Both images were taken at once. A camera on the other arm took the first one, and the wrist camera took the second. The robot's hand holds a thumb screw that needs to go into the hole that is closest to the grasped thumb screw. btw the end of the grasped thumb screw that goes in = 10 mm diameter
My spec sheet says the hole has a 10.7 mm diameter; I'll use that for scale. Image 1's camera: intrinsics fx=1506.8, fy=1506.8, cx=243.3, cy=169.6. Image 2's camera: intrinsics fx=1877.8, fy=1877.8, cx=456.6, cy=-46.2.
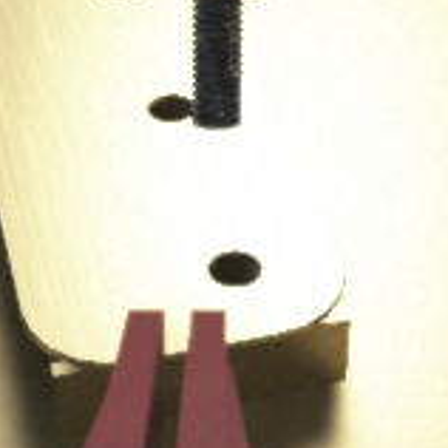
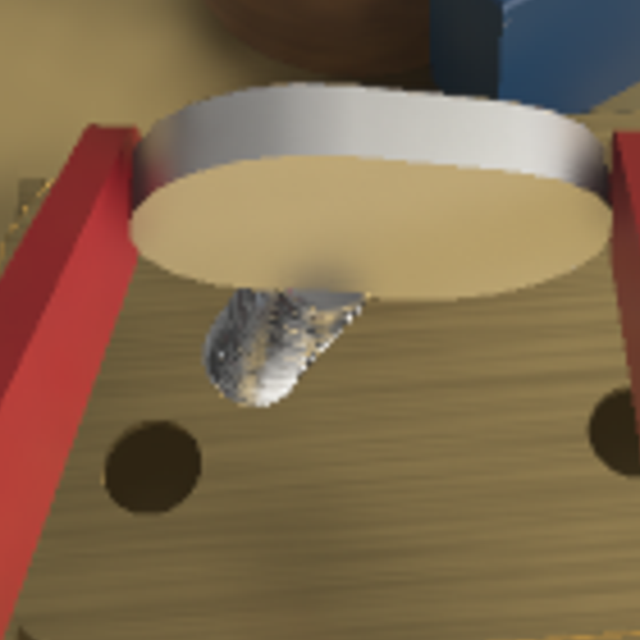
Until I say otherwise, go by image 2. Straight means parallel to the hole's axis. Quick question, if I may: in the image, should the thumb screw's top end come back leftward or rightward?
It should come back 17° leftward.
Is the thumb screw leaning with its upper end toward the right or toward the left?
Its upper end is leaning toward the right.
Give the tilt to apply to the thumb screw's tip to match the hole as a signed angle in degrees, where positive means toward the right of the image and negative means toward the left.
+17°
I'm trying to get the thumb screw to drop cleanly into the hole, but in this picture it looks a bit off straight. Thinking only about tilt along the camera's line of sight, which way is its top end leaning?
Toward the camera
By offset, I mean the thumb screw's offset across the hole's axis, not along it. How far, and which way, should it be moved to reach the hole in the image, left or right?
12.3 mm left
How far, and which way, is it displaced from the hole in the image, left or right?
12.3 mm right
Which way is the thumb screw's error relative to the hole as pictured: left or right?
Right
